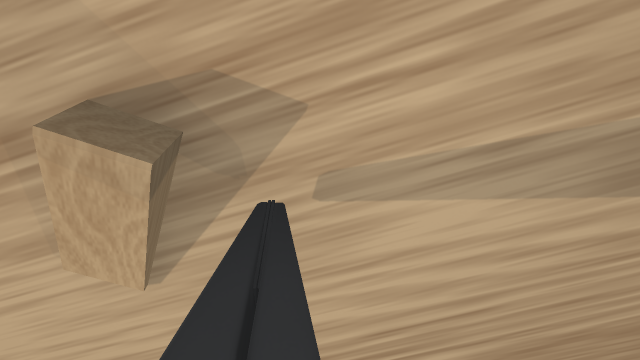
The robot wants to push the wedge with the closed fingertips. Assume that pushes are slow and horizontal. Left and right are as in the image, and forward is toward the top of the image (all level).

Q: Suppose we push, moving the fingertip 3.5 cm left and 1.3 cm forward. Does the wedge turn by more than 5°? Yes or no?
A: Yes

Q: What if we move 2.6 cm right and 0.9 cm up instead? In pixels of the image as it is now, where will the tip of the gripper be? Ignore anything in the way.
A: [373, 231]

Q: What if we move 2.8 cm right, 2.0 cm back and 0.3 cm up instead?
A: [372, 279]

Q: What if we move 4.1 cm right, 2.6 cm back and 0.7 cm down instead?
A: [408, 272]

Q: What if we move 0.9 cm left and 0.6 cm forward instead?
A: [236, 193]
